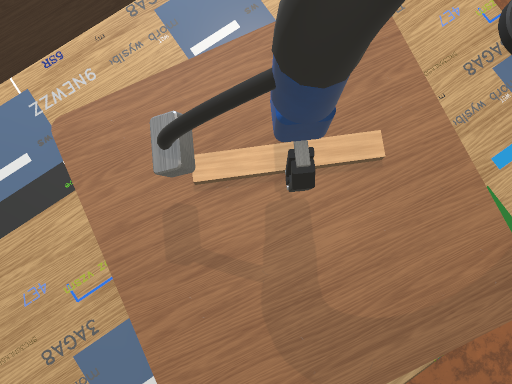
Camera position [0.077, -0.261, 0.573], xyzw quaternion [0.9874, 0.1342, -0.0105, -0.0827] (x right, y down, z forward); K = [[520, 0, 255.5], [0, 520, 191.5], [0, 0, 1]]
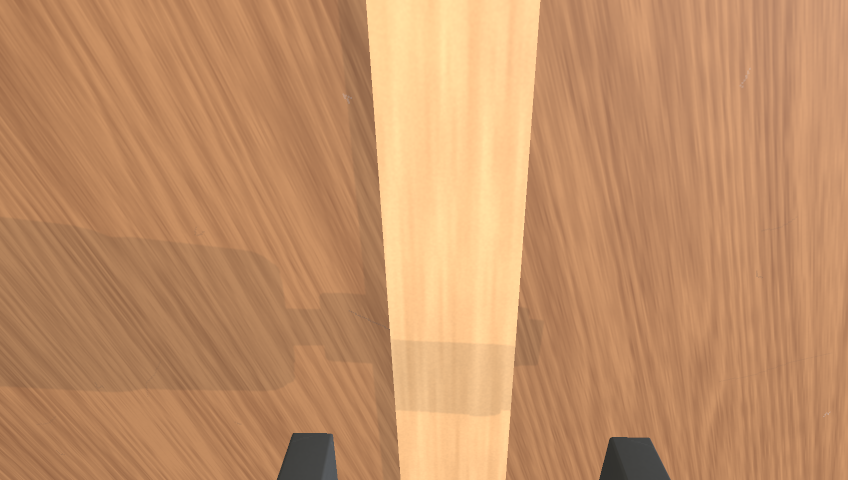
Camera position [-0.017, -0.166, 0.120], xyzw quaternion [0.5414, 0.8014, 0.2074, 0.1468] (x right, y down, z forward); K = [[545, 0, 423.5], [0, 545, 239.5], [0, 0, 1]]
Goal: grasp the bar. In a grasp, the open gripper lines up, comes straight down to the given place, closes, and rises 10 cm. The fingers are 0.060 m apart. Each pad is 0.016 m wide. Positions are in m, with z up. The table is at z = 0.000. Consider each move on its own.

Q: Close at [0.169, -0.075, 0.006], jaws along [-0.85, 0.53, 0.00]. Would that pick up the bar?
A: No.

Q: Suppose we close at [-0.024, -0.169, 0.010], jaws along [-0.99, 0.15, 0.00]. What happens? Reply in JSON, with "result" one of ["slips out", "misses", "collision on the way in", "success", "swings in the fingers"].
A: {"result": "collision on the way in"}

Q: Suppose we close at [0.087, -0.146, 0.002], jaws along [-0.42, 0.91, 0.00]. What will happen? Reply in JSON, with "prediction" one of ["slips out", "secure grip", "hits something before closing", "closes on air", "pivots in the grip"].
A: {"prediction": "hits something before closing"}

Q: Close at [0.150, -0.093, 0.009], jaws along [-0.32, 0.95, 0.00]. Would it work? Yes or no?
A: Yes

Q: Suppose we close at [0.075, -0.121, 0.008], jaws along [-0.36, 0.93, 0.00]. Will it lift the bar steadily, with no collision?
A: Yes

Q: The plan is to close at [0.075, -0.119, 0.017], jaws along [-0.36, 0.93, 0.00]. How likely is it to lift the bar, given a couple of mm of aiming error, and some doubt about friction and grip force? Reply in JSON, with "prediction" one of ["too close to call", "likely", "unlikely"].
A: {"prediction": "too close to call"}

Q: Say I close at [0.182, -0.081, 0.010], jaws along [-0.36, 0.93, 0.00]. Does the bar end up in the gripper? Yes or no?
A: No
